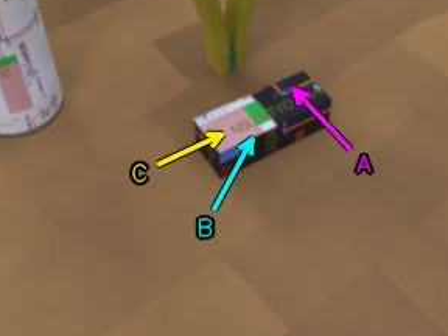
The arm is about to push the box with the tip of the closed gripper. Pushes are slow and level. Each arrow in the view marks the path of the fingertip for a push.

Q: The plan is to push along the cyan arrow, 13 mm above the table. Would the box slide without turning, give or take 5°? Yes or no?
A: No
